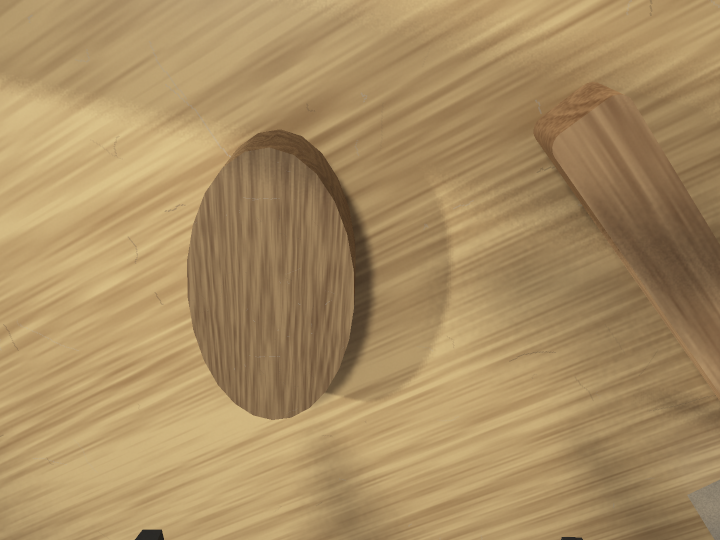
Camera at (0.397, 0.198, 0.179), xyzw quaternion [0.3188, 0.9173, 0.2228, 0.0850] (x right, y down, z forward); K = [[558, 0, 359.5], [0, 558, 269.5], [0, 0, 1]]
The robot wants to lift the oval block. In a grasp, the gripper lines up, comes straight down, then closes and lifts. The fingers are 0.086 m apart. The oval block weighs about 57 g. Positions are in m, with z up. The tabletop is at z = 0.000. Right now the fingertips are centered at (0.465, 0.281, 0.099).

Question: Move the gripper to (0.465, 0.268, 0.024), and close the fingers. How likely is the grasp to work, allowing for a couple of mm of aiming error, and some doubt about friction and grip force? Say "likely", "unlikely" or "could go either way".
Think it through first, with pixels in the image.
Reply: Open fingertips: (206, 313) and (469, 317)
Their height above the table: 0.024 m
Way in: clear.
Between the pads: nothing. They close 0.002 m short of it.
Answer: unlikely
